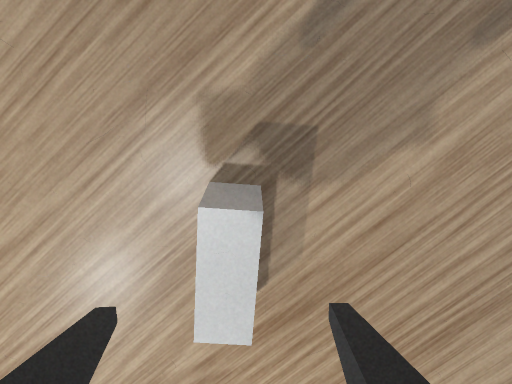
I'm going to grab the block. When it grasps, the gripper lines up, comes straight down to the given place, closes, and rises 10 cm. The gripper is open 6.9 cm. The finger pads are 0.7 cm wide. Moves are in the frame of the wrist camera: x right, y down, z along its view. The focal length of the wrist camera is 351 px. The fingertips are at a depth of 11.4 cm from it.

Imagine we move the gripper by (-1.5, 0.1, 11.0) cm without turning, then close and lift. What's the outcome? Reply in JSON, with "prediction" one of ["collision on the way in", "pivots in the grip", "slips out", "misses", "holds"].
{"prediction": "holds"}

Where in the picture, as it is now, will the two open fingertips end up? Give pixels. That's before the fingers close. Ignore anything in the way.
(161, 255) and (270, 253)

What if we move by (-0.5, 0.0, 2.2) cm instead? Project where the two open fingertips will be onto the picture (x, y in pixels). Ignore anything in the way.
(127, 294) and (305, 291)

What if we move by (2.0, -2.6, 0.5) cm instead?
(181, 233) and (383, 230)

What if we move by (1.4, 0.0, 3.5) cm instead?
(182, 285) and (344, 282)

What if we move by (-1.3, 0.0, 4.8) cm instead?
(129, 277) and (279, 275)
